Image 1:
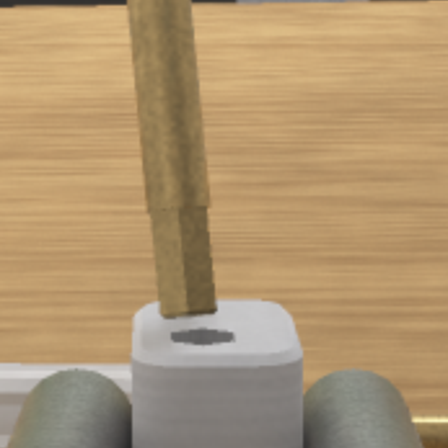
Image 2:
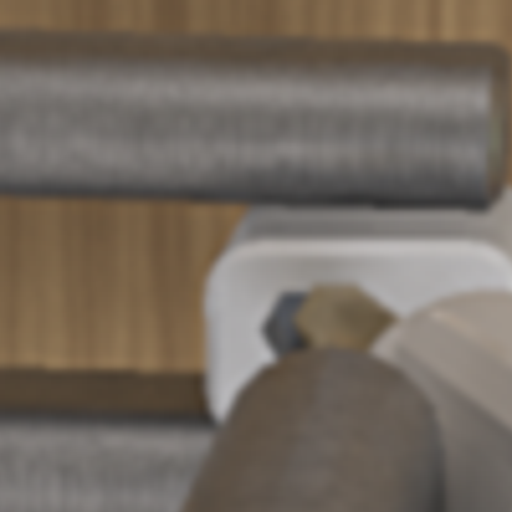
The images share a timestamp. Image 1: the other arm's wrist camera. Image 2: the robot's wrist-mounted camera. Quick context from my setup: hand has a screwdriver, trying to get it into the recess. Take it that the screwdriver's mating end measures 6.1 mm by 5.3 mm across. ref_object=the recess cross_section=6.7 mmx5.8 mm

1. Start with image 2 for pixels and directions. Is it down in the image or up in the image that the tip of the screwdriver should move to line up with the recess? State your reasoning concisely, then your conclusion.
Tip at (333, 319), recess at (304, 330)
Gap along the axis ≈ 1.4 mm
Pushed straight in, it lands at (334, 314)
Its miss has a component of 16.1 px up in the image
Scale that way ≈ 13.29 px/mm
Offset = 16.1 / 13.29 = 1.2 mm
Final answer: Down

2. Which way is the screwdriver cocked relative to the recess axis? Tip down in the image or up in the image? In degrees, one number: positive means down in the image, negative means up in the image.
5

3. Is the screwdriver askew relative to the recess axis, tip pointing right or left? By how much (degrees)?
Left, 16°

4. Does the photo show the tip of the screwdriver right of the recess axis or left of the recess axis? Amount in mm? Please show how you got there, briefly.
Tip at (333, 319), recess at (304, 330)
Gap along the axis ≈ 1.4 mm
Pushed straight in, it lands at (334, 314)
Its miss has a component of 30.7 px right
Scale that way ≈ 13.62 px/mm
Offset = 30.7 / 13.62 = 2.3 mm
Final answer: Right, 2.3 mm
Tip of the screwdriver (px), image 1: (189, 316)
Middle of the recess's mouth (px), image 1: (202, 336)
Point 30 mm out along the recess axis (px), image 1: (202, 10)
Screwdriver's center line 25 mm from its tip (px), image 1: (163, 54)
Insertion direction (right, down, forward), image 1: [0.00, 0.99, 0.15]
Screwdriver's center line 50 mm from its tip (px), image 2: (482, 436)
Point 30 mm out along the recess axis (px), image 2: (256, 441)
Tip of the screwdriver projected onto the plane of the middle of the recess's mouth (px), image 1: (189, 331)

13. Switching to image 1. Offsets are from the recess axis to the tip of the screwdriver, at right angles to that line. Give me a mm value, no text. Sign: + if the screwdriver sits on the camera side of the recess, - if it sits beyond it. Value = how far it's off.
-2.2

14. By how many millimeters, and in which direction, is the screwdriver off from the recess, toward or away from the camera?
2.2 mm away from the camera

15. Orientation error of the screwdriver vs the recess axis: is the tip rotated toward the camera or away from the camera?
Toward

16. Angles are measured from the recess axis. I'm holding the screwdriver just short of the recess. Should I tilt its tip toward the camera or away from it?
Away from the camera.
